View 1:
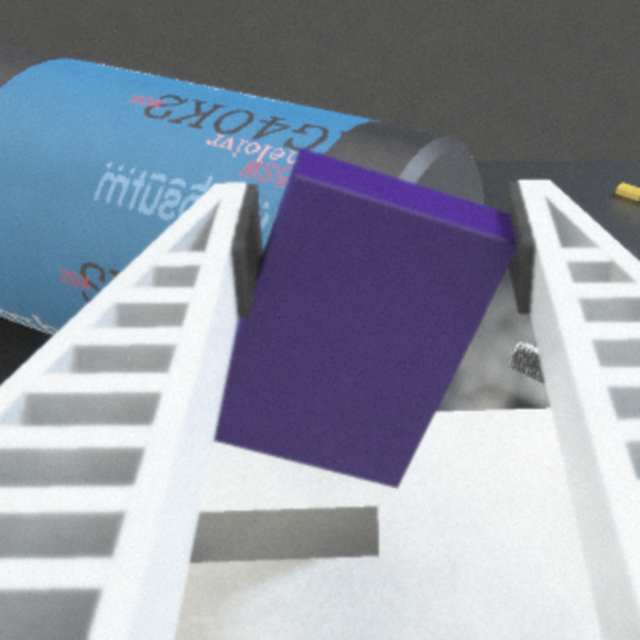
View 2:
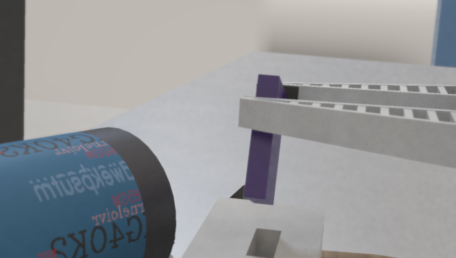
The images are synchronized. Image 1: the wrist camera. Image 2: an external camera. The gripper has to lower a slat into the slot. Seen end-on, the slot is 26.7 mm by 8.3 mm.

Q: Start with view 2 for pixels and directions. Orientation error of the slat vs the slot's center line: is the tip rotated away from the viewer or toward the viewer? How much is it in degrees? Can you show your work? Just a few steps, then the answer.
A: If it were straight, the slat would be seen about 74° from end-on
It's seen about 94° from end-on
Its back end leans 94 - 74 = 20° away from the viewer, so its tip points toward the viewer
Answer: Toward, 20°

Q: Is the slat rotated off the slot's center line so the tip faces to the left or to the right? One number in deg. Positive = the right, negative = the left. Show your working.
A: Tip at [259, 201]
30 mm back along its center line: [270, 107]
If it were straight, that would be at [265, 107]
The difference has a component of 4.2 px to the right
At about 3.2 px/mm, that's 4.2 / 3.2 = 1.3 mm
Its back end leans asin(1.3 / 30) = 2° that way, so its tip points to the left
Answer: -2

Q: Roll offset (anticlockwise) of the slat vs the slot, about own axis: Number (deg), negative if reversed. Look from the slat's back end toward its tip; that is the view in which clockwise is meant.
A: -2

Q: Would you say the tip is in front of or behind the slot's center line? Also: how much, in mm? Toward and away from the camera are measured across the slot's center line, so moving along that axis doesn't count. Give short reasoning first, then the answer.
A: View 2: tip at [259, 201], slot at [264, 242]
View 1: tip at [302, 445], slot at [274, 533]
Let g be the gap along the axis, d the offset away from view 2's camera, and s the offset to the right in view 2
s ≈ -2.6 mm
In view 2 it looks 12.7 mm out along the axis: 0.94 g + 0.33 d = 12.7
In view 1 it looks 4.4 mm across the axis (right is positive): 1.0 d - 0.04 s = 4.4
Solving: g = 12.0 mm, d = 4.3 mm
Answer: Behind, 4.3 mm
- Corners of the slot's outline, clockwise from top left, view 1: [174, 512], [378, 505], [379, 556], [164, 563]
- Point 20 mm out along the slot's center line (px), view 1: [264, 413]
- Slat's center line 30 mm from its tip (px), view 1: [384, 254]
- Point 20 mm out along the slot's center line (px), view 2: [269, 180]
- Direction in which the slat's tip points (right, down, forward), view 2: [-0.12, 0.98, -0.15]
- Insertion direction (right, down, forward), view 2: [-0.06, 0.98, 0.20]
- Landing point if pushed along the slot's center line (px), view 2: [256, 237]
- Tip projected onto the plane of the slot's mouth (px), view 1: [307, 514]
